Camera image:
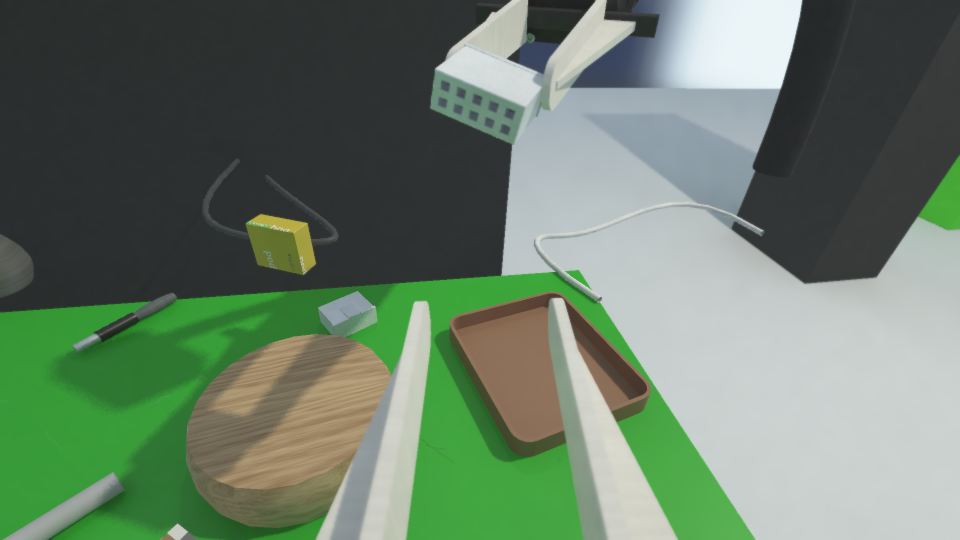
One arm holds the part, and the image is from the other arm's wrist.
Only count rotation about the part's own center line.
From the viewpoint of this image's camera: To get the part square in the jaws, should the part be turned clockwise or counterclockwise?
Counterclockwise

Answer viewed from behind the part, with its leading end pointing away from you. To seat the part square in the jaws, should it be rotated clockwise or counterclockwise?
Clockwise

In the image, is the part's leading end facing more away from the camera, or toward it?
Toward

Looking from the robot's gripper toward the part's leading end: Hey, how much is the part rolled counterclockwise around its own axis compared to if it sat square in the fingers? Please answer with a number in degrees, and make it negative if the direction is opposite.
15.1
